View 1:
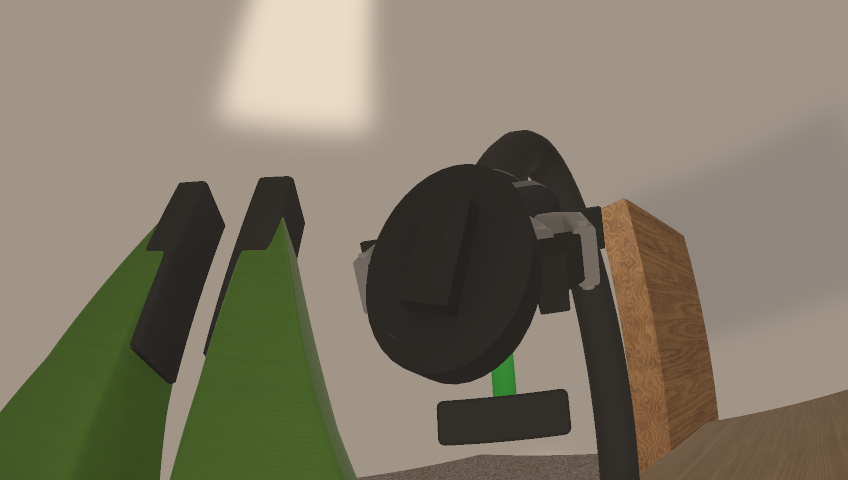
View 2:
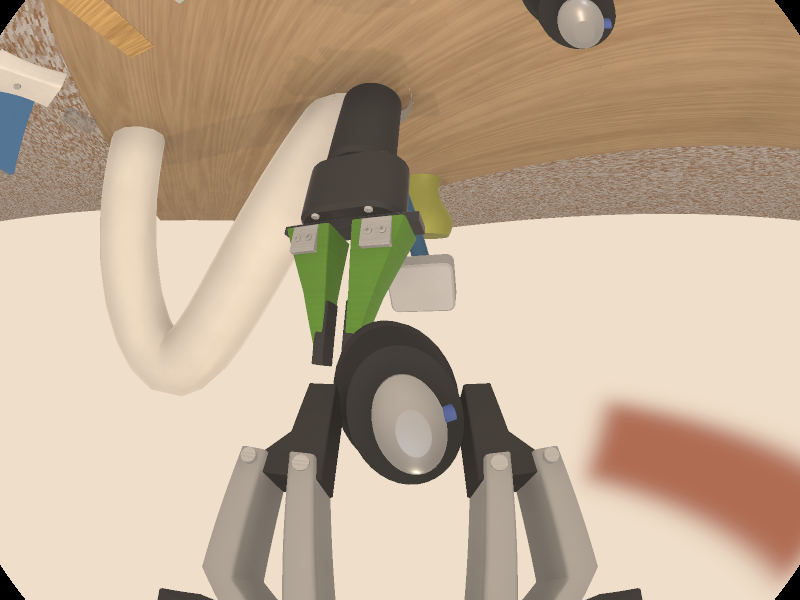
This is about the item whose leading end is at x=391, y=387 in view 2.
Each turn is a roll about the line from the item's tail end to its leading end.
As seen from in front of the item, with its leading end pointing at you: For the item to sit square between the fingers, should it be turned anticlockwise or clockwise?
Anticlockwise
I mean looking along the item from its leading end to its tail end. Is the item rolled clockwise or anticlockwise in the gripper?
Clockwise
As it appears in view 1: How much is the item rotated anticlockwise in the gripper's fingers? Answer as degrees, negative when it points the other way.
-16
